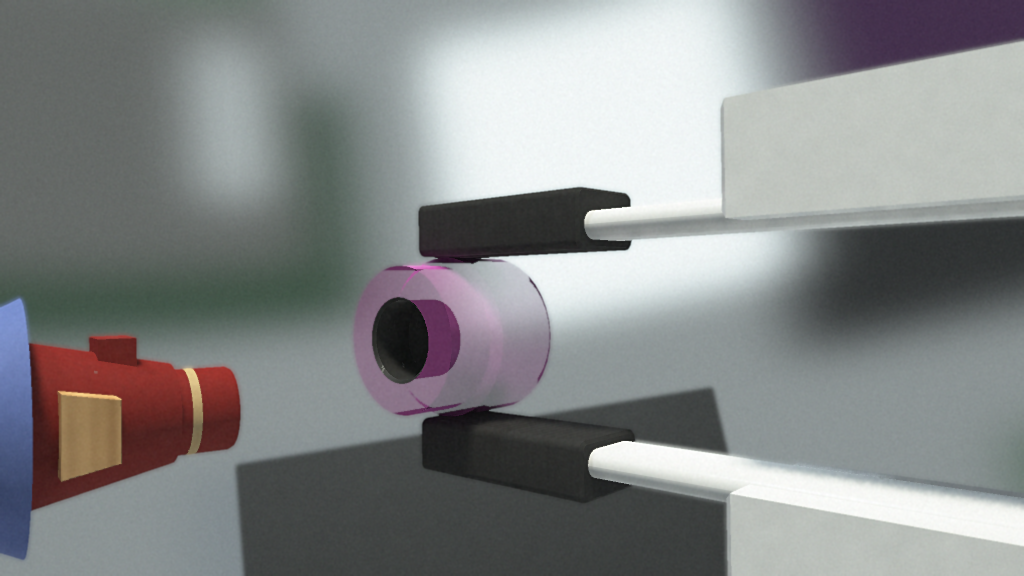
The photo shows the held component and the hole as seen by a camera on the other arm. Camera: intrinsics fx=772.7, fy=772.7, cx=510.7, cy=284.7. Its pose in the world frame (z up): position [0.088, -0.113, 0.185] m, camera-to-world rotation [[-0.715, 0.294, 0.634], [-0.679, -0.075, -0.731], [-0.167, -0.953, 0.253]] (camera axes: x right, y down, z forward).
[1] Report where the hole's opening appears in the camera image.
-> (399, 340)
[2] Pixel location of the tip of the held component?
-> (228, 407)
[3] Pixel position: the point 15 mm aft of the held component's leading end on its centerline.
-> (108, 418)
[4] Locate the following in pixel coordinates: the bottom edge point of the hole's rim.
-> (403, 380)
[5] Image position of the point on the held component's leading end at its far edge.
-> (217, 407)
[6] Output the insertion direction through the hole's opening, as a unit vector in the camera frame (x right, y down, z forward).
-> [0.66, -0.01, 0.75]
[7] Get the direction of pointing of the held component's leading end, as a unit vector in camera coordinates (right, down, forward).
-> [0.80, 0.00, 0.59]
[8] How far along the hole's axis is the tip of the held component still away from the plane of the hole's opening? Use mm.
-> 28.2 mm
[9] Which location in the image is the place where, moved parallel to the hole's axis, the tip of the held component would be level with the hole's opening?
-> (387, 385)
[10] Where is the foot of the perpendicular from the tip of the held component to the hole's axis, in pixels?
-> (239, 353)
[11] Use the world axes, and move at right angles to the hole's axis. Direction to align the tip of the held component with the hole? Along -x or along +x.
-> -x
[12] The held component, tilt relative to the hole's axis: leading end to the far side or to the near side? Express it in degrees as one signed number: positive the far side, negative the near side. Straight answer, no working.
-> -12
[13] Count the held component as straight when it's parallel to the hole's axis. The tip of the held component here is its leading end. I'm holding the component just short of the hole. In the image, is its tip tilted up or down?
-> Down
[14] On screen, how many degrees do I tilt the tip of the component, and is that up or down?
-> 2°, up
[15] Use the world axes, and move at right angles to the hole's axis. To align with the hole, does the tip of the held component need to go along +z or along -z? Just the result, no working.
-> +z
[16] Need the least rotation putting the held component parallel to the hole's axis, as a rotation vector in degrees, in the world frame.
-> [-4, 1, 11]
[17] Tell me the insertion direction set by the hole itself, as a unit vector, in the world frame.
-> [0.00, -1.00, 0.09]
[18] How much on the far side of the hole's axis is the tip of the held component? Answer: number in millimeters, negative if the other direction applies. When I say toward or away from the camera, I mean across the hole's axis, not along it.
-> 4.1
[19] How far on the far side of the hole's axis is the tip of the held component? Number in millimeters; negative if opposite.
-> 4.1
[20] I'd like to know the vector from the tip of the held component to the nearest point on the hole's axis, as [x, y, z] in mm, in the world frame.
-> [-5.2, 0.6, 6.4]
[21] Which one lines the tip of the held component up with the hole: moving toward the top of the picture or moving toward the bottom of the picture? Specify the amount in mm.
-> 7.2 mm up
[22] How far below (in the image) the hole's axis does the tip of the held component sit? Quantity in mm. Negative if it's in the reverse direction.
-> 7.2
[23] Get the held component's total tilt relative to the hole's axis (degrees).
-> 12
